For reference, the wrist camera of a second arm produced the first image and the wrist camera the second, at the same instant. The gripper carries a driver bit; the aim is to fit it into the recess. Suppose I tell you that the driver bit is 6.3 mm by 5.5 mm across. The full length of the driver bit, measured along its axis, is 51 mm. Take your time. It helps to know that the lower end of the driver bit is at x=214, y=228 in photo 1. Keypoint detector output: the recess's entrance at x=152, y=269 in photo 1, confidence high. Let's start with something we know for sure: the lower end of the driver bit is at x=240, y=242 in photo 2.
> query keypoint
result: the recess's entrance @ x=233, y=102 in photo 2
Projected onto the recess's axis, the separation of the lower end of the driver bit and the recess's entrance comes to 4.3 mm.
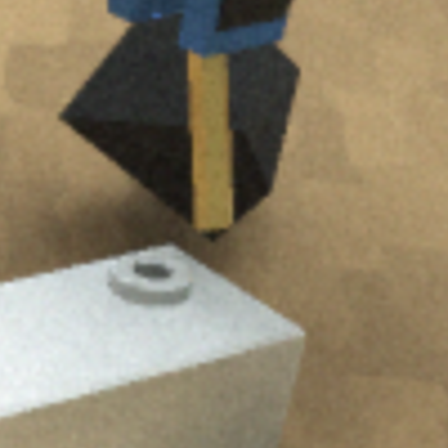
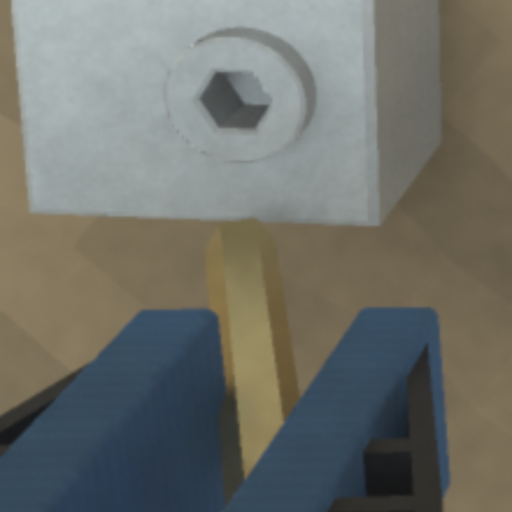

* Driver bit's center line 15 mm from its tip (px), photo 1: x=210, y=137
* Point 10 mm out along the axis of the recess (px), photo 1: x=163, y=214
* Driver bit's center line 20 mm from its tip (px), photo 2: x=251, y=336
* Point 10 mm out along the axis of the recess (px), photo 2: x=194, y=137
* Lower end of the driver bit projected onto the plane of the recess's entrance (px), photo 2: x=255, y=225
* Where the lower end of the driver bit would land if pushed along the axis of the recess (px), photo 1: x=209, y=250
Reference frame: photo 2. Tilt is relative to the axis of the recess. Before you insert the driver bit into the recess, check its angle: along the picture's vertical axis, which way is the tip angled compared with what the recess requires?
Up
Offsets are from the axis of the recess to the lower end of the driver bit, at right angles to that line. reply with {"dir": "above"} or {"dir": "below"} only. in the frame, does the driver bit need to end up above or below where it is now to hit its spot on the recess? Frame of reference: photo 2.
{"dir": "above"}
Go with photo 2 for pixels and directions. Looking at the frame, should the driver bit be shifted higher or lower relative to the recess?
Higher
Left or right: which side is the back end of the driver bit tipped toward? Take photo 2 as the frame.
Right
